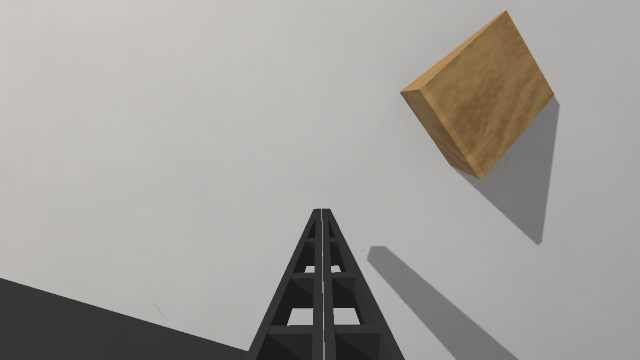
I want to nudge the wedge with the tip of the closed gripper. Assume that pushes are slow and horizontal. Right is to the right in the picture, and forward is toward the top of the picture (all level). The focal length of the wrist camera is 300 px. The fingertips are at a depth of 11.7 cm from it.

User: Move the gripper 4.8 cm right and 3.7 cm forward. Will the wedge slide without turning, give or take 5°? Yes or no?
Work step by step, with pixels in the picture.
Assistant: The push goes from (321, 218) to (455, 122).
In the picture, it goes mostly right.
The center of mass is at (471, 103). Projected to the push's height, it's at (480, 103).
The push's line passes through the center of mass.
Pushing right, through the center of mass, slides it with almost no turn.
Answer: Yes
